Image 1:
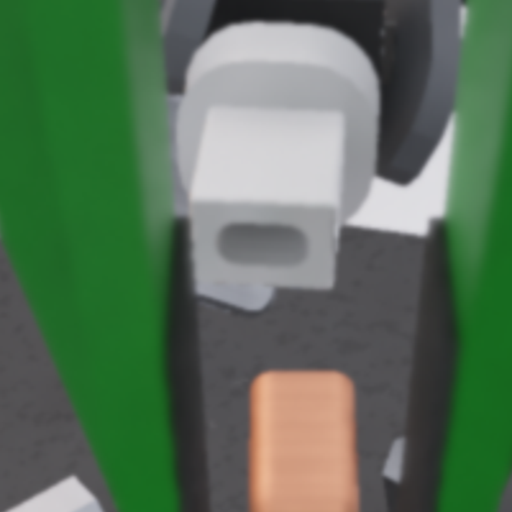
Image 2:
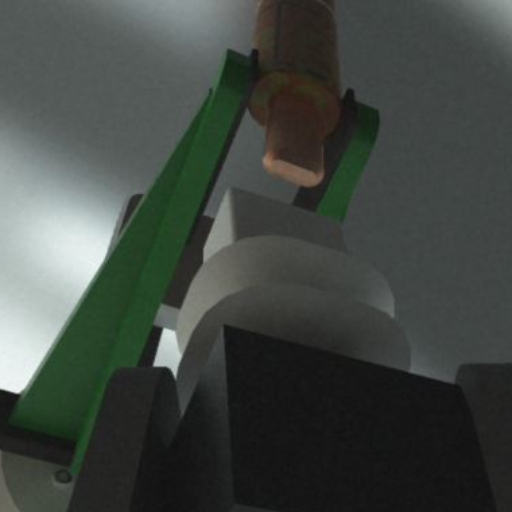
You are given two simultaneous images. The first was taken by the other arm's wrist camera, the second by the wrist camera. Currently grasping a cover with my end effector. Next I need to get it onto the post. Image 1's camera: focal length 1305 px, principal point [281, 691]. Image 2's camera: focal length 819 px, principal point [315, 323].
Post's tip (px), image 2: [293, 172]
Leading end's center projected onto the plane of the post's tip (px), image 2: [276, 146]
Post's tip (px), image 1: [302, 381]
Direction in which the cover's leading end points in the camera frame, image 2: [-0.12, -0.60, 0.79]
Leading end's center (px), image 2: [271, 236]
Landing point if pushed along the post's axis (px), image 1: [260, 404]
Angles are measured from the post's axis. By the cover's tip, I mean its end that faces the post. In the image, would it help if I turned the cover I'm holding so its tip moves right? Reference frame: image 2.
Yes
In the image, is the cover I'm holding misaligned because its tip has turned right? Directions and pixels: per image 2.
No
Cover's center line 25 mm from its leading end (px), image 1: [279, 134]
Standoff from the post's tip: 25 mm
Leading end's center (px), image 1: [262, 245]
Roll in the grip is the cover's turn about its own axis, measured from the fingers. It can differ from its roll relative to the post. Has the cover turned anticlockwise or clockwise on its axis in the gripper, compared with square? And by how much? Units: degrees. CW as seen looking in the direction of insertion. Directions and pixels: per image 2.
24° clockwise
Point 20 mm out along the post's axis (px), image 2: [291, 243]
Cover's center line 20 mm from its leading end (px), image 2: [285, 322]
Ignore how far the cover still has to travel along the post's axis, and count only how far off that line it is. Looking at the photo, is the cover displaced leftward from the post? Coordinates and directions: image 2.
Yes
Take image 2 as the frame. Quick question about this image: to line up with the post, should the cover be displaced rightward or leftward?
It should be displaced rightward.
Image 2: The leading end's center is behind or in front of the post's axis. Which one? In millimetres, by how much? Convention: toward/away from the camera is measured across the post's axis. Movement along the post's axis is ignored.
5 mm in front
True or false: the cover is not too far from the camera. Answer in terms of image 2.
True
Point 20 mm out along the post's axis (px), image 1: [300, 251]
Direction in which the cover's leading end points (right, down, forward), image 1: [-0.07, 0.78, -0.62]
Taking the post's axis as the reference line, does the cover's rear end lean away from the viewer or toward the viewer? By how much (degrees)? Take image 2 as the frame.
5° toward
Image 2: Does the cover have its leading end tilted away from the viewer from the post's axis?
Yes
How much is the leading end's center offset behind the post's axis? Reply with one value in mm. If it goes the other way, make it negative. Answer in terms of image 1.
3
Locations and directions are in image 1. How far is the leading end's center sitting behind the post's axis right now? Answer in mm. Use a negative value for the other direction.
3
